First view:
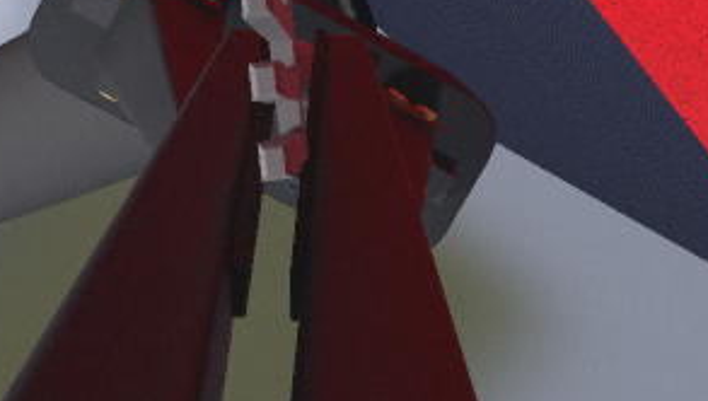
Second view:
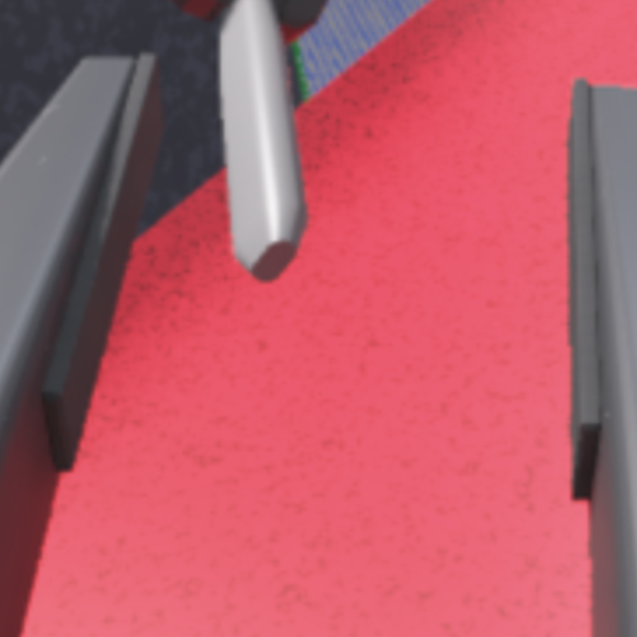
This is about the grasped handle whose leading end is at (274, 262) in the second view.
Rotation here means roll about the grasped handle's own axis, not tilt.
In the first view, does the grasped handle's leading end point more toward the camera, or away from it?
Away
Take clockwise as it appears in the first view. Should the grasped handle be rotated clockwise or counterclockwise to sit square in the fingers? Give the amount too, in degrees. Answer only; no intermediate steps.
9.6° clockwise
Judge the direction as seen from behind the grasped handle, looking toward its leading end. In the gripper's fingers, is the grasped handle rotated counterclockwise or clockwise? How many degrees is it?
9.6° counterclockwise
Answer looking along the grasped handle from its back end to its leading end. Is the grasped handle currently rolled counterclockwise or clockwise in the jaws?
Counterclockwise
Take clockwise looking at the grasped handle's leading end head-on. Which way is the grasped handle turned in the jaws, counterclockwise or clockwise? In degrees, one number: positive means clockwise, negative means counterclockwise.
+9.6
